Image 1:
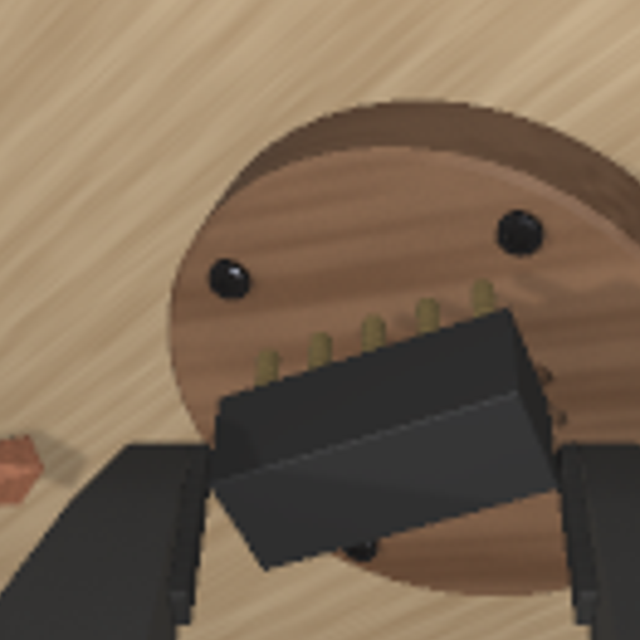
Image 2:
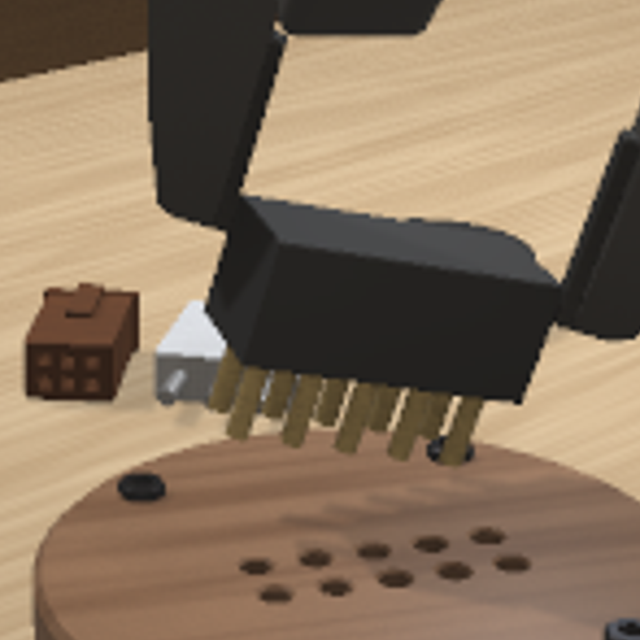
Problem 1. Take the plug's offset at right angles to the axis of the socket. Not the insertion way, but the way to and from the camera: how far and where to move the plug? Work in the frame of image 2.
19 mm closer to the camera

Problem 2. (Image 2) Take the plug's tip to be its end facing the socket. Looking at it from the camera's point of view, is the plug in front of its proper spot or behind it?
behind

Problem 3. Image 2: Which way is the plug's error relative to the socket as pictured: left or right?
Left

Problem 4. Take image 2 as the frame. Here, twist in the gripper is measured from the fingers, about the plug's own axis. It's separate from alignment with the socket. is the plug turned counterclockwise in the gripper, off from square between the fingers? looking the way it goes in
yes

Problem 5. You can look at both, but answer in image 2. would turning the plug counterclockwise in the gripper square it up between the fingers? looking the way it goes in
no

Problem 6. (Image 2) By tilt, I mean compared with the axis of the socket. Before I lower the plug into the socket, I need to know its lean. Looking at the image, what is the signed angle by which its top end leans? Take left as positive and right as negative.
-16°

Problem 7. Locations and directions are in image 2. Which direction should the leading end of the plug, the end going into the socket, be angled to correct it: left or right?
right

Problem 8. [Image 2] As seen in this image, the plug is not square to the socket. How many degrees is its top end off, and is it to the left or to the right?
16 degrees, to the right
